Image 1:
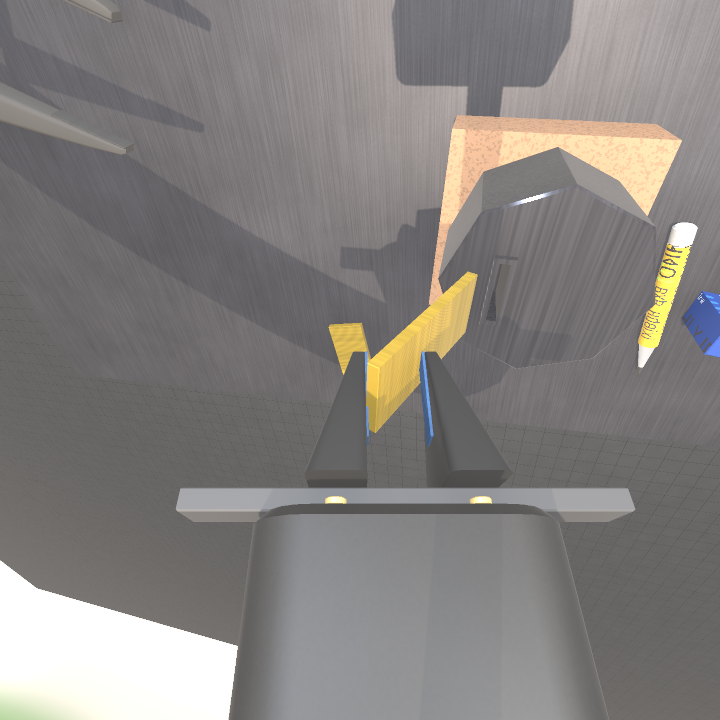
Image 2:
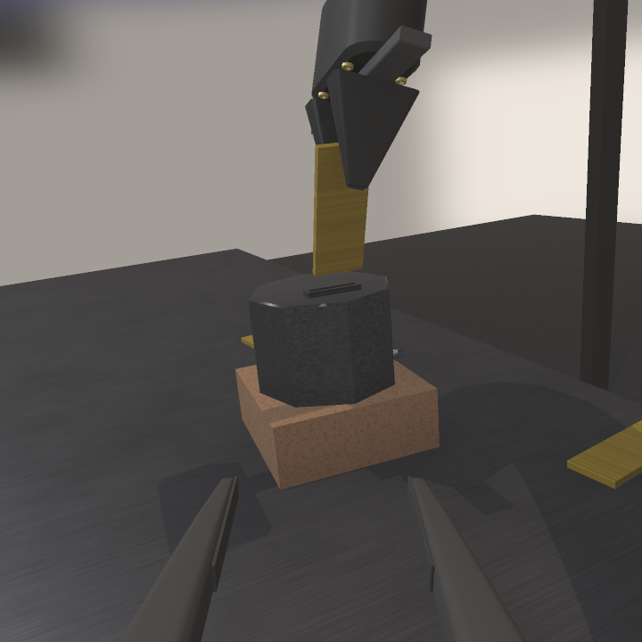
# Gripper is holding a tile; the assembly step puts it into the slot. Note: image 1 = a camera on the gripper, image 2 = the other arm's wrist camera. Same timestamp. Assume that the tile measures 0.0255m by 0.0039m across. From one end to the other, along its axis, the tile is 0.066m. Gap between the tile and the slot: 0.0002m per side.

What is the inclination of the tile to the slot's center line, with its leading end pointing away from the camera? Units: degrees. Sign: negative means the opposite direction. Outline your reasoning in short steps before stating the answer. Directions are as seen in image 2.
If it were straight, the tile would be seen about 78° from end-on
It's seen about 58° from end-on
Its rear end leans 78 - 58 = 20° towards the camera, so its leading end points away from the camera
So: 20
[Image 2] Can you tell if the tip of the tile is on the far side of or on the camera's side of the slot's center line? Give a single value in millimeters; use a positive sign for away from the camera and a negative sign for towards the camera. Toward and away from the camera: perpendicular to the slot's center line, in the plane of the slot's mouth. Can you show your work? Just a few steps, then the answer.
Image 2: leading end at [337, 270], slot at [332, 287]
Image 1: leading end at [466, 303], slot at [497, 294]
Let g be the gap along the axis, d the offset away from image 2's camera, and s the offset to the right in image 2
s ≈ 3.5 mm
In image 2 it looks 7.9 mm out along the axis: 0.97 g + 0.23 d = 7.9
In image 1 it looks -11.3 mm across the axis (right is positive): 0.84 d - 0.54 s = -11.3
Solving: g = 10.8 mm, d = -11.2 mm
So: -11.2
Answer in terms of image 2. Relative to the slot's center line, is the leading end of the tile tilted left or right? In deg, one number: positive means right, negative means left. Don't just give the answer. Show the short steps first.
Leading end at [337, 270]
50 mm back along its center line: [342, 177]
If it were straight, that would be at [329, 169]
The difference has a component of 11.6 px right
At about 2.13 px/mm, that's 11.6 / 2.13 = 5.4 mm
Its rear end leans asin(5.4 / 50) = 6° that way, so its leading end points left
So: -6
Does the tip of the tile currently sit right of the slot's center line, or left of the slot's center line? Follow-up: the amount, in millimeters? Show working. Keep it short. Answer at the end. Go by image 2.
Leading end at [337, 270], slot at [332, 287]
Gap along the axis ≈ 10.8 mm
Pushed straight in, it lands at [339, 291]
Its miss has a component of 6.7 px right
Scale that way ≈ 1.92 px/mm
Offset = 6.7 / 1.92 = 3.5 mm
So: 3.5 mm right
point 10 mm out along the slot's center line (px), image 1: [497, 307]
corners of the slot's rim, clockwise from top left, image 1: [499, 263], [510, 265], [495, 321], [485, 320]
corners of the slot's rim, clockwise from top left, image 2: [307, 290], [353, 282], [356, 284], [310, 291]
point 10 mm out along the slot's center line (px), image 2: [330, 268]
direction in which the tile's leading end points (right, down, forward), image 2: [-0.03, 0.80, 0.60]
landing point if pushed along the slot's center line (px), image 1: [467, 289]
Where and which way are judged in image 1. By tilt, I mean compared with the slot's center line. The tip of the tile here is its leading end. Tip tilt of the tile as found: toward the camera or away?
As found, the tip is tilted 4° away from the camera.
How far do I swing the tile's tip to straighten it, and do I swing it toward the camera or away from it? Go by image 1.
4°, toward the camera
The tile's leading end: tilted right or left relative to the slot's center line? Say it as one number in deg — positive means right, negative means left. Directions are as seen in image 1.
21
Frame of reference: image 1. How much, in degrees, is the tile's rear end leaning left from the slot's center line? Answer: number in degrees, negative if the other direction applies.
21
